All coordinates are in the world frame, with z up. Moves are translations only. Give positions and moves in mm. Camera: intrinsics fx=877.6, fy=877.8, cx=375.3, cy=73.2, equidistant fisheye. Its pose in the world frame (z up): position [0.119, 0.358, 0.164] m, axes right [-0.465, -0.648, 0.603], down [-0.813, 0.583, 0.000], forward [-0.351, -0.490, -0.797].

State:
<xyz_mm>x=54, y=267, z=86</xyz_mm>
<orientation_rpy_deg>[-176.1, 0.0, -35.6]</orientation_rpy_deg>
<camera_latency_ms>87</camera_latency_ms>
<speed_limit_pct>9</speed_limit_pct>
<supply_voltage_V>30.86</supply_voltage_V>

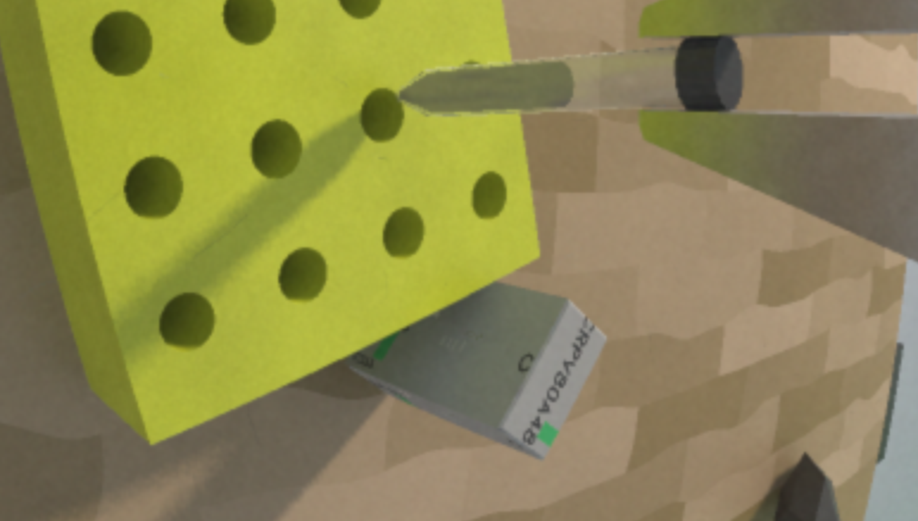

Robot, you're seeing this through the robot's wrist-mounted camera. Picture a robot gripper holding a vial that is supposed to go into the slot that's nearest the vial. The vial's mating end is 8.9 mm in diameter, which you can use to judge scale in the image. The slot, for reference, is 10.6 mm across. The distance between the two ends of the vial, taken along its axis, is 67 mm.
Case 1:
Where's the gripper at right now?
x=54, y=267, z=86
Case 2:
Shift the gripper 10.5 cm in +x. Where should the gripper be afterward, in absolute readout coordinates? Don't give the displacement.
x=159, y=267, z=86
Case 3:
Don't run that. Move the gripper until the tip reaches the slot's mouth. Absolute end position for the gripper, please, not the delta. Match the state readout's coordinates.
x=52, y=272, z=84
